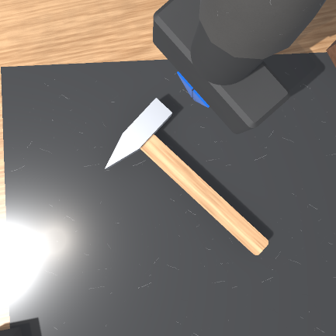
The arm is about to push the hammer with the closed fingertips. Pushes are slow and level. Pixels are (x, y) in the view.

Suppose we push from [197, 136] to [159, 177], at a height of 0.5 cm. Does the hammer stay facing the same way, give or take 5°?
No.
